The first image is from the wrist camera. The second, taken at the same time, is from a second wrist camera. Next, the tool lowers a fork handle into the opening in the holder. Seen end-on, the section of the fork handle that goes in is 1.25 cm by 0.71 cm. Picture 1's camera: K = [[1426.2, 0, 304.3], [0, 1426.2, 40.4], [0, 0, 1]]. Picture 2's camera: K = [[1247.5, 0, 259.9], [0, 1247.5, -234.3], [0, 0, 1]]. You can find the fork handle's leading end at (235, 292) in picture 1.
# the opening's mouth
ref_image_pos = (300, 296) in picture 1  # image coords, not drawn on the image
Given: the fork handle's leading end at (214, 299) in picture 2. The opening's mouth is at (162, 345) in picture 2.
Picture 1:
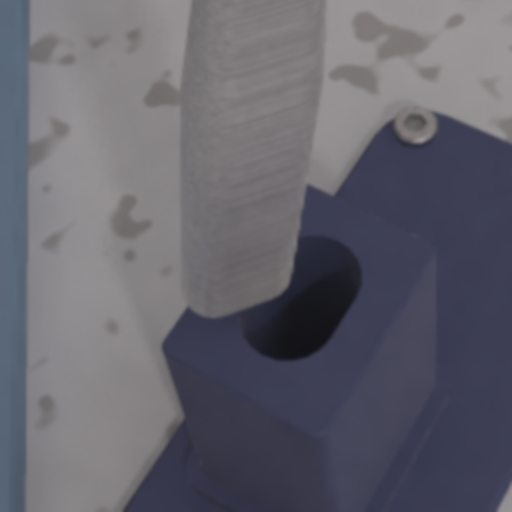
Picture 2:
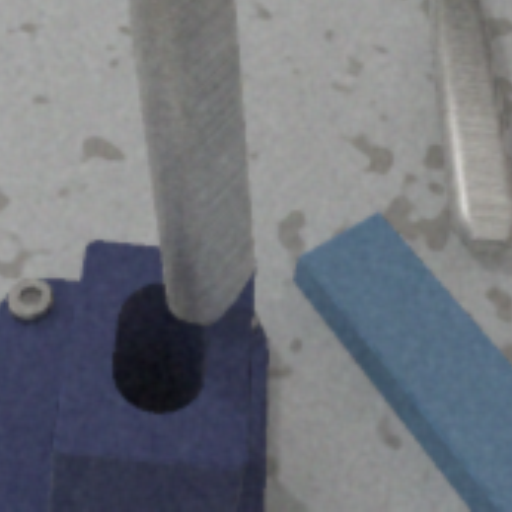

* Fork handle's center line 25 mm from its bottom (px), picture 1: (243, 196)
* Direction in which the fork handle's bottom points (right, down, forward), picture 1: [-0.07, 0.52, 0.85]
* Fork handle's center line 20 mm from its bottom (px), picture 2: (202, 189)
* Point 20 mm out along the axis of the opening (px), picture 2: (178, 241)
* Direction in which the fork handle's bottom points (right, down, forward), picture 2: [0.05, 0.85, 0.53]
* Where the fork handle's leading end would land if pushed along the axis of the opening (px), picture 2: (211, 315)
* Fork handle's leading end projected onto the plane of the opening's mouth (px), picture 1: (238, 305)
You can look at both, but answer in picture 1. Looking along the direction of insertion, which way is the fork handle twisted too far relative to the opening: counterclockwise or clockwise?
clockwise
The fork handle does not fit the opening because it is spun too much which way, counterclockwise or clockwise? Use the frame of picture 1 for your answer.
clockwise
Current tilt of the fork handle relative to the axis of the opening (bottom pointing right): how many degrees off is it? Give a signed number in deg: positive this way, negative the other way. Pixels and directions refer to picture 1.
-6.7
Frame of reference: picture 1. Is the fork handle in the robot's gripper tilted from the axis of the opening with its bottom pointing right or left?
Left
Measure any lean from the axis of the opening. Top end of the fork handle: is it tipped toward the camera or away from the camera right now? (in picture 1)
toward
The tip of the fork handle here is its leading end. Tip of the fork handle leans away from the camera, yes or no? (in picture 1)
Yes
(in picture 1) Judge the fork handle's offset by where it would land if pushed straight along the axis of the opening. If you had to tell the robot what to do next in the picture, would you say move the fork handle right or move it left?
I'd say move it right.
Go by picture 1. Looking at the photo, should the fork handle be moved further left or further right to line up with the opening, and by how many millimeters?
Further right, 7.2 mm
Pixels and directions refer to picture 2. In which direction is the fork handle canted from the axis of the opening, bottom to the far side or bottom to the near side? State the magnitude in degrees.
0.6° to the near side
